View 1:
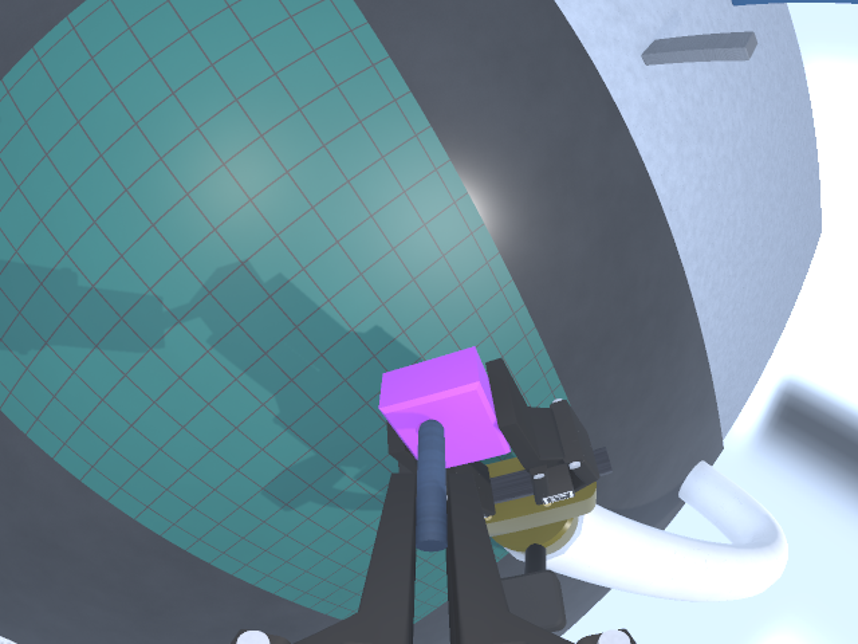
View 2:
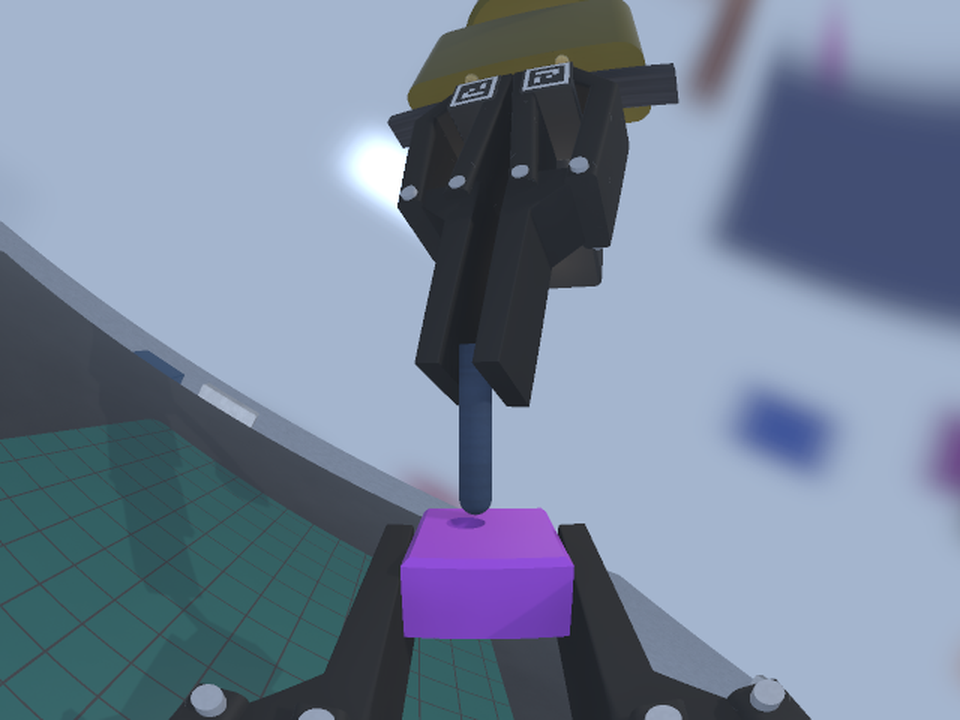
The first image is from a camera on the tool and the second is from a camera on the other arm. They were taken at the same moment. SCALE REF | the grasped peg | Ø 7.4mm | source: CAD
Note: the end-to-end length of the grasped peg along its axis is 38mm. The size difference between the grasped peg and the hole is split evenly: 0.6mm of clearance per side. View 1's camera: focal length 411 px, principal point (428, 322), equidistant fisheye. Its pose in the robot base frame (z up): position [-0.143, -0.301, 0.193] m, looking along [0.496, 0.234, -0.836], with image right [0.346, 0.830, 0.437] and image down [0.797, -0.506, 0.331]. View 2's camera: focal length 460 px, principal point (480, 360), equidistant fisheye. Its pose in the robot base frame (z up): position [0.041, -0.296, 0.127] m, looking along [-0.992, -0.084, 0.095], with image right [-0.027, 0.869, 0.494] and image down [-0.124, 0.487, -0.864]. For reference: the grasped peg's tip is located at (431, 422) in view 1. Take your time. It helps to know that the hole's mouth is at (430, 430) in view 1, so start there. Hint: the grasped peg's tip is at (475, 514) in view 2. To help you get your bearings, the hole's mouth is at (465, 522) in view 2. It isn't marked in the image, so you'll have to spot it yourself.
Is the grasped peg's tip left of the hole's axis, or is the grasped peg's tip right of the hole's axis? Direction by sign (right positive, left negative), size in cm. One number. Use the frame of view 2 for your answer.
0.2

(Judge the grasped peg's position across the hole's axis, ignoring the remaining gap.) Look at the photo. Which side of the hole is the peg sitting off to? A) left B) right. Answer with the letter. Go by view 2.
B

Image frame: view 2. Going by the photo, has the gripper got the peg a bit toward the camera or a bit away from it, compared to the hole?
A bit away from the camera, 4 mm.

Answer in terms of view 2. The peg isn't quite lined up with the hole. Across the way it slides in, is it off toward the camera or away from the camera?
away

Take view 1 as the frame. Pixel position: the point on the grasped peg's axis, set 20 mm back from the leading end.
(431, 481)

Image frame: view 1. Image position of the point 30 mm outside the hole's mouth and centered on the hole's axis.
(429, 520)

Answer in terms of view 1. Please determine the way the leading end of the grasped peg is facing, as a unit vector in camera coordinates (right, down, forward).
[0.00, -0.59, 0.80]

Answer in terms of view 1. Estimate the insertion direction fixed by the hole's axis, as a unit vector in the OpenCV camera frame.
[0.00, -0.59, 0.80]

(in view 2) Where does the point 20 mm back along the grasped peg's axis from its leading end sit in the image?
(475, 427)

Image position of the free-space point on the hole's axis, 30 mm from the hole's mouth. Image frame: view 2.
(465, 386)

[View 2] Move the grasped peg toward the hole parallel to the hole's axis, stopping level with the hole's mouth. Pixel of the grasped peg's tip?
(475, 517)

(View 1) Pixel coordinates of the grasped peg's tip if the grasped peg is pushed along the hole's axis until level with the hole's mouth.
(431, 420)

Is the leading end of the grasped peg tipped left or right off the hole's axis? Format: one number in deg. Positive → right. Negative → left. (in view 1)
0
